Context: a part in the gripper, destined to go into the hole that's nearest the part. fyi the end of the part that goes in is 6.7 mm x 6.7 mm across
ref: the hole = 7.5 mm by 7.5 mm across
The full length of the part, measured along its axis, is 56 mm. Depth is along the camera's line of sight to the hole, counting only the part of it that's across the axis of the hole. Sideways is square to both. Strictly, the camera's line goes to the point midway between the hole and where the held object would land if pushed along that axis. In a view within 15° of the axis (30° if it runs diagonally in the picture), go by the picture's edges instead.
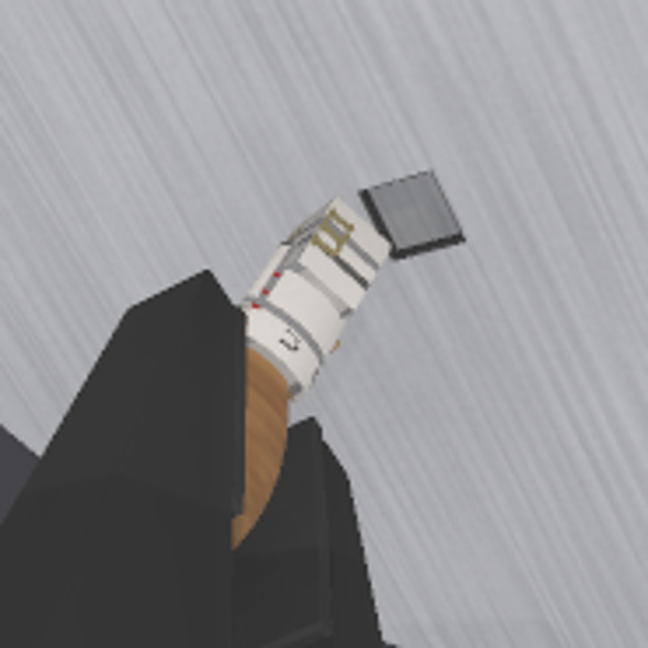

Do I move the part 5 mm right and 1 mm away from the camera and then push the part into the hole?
No. Swing the part's tail end 13° toward the camera, pivoting on its tip. Twist it 21° clockwise, as seen from its tail end. Then make that move, and push it straight in.

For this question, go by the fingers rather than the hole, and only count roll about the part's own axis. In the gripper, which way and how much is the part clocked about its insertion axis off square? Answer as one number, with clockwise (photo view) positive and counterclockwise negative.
-21°

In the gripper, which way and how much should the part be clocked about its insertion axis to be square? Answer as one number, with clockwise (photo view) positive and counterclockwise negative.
21°
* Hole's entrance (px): [411, 216]
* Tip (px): [343, 235]
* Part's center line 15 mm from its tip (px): [272, 349]
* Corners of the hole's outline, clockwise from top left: [360, 193], [430, 173], [463, 240], [393, 258]
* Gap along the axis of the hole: 9 mm
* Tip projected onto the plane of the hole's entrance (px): [370, 188]
